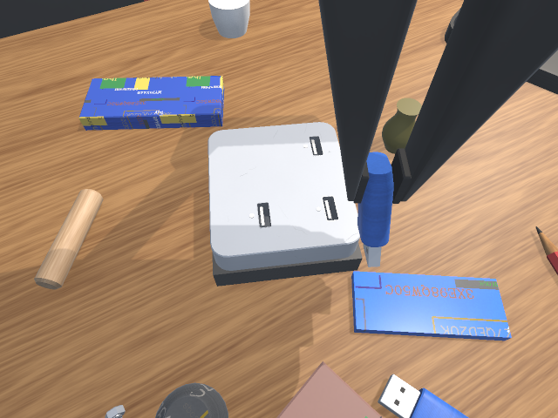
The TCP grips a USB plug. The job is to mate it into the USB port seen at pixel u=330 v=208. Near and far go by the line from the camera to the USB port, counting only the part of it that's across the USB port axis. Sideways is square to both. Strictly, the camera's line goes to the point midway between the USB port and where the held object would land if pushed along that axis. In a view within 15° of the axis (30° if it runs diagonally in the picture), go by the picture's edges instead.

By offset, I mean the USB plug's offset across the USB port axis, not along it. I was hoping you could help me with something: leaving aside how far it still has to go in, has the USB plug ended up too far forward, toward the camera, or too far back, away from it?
forward
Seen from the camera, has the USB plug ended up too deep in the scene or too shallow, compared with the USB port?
Too shallow
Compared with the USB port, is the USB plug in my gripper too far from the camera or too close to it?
It's too close to the camera.
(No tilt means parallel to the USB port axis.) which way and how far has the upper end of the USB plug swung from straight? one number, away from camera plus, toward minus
+17.7°
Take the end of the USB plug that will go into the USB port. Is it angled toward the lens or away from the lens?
Toward the lens
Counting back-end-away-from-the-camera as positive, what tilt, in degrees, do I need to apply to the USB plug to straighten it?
-17.7 degrees
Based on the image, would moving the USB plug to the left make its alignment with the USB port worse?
No
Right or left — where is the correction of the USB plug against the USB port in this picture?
Left
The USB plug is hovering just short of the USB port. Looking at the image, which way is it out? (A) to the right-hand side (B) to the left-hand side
A
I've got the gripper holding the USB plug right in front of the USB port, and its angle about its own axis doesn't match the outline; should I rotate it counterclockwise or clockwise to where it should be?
Rotate it 6.9° counterclockwise.
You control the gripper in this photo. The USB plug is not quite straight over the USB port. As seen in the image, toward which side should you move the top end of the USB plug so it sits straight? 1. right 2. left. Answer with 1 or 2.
1
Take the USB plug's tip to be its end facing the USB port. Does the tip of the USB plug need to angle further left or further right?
Further left
